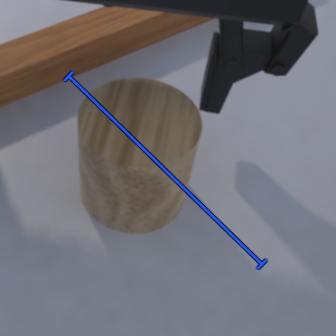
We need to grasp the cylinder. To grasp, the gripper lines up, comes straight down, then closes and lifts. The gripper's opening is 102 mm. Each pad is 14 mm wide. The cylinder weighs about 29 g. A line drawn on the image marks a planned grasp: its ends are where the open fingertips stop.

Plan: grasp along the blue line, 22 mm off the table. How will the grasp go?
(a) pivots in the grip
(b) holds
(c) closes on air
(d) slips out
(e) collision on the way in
b
